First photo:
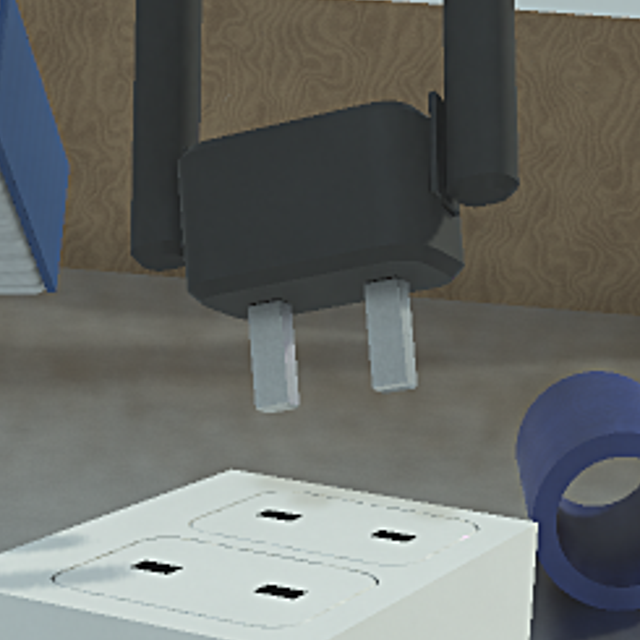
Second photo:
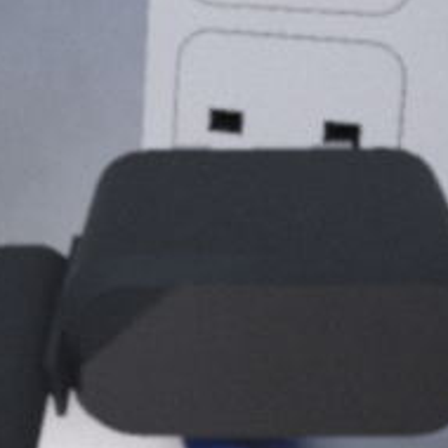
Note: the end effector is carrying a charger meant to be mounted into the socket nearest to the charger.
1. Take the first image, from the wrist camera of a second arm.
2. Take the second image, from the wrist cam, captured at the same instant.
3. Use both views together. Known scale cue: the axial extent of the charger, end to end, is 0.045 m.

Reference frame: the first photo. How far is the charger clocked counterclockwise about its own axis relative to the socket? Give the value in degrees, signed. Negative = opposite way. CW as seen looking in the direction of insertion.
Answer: +2
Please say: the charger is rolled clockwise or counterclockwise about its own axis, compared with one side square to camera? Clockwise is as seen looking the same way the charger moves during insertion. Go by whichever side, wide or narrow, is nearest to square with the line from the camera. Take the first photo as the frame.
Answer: Clockwise
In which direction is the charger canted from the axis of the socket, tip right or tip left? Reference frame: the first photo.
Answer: Right
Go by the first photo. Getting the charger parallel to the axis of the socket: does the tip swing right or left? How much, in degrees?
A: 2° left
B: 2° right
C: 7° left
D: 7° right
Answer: C
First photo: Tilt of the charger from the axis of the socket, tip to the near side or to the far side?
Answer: Near side
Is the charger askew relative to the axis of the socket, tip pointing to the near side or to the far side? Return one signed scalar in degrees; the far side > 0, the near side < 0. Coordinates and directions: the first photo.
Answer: -23
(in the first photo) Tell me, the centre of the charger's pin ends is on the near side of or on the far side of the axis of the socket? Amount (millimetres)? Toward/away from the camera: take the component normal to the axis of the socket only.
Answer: Far side, 1 mm
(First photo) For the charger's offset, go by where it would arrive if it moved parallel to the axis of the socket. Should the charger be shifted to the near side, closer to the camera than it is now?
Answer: Yes
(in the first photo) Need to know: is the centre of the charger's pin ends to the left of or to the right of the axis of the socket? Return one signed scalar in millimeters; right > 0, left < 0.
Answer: -1
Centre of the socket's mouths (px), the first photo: [335, 525]
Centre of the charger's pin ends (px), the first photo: [335, 399]
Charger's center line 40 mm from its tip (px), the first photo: [316, 167]
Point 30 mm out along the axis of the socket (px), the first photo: [343, 351]
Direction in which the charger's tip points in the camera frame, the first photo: [0.09, 0.99, -0.08]
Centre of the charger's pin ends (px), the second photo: [260, 153]
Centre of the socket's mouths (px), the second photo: [282, 127]
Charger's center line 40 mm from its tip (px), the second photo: [273, 331]
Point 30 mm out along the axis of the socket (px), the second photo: [238, 161]
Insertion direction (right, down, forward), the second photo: [0.30, -0.10, 0.95]
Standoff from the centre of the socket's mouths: 22 mm
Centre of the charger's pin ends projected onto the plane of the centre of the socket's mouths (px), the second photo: [288, 130]
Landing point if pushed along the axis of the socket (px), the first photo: [330, 524]
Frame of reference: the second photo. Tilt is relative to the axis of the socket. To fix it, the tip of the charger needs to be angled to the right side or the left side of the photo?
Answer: It needs to be angled to the right side.
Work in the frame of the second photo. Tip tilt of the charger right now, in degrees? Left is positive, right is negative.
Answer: +16°
